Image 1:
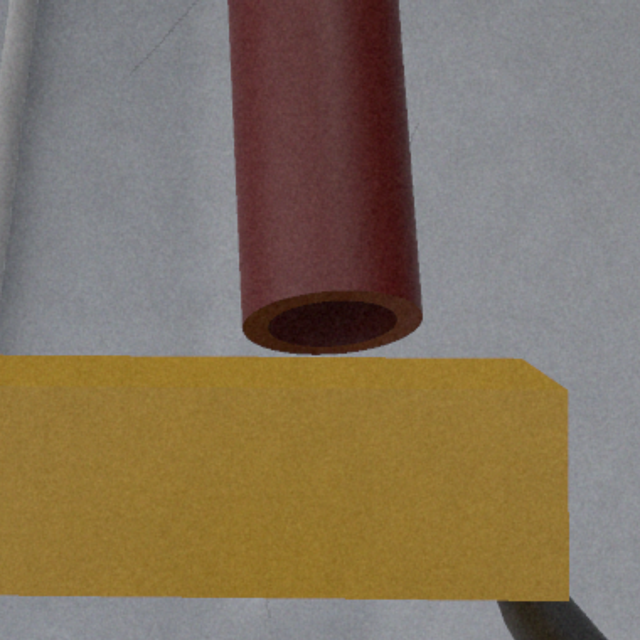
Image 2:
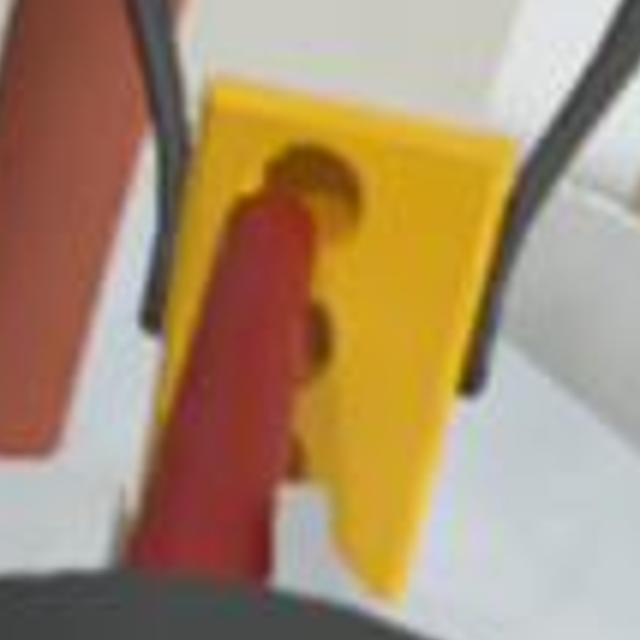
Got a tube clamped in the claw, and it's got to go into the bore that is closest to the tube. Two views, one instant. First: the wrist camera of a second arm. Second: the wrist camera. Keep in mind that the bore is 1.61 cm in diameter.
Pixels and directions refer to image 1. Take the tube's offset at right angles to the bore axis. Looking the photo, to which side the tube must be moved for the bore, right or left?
Left
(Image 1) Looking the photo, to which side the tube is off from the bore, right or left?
Right
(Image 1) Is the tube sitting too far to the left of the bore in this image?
No
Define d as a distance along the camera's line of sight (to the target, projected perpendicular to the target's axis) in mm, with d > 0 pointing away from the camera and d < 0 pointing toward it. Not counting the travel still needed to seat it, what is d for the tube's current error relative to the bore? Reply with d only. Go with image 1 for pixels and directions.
5
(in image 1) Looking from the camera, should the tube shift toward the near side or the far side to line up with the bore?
Near side
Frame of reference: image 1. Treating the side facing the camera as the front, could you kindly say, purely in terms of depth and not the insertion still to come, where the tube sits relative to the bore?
Behind it
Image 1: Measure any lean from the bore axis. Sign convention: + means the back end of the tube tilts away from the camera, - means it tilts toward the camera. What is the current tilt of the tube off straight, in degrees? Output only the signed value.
+9
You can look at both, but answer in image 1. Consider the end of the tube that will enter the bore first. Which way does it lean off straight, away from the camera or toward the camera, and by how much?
Toward the camera, 9°
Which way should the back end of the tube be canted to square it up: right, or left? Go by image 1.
It should be canted right.
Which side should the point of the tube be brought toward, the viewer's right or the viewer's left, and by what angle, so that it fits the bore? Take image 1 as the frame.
The viewer's left, 3°
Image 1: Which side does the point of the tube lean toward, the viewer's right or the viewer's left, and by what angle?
The viewer's right, 3°
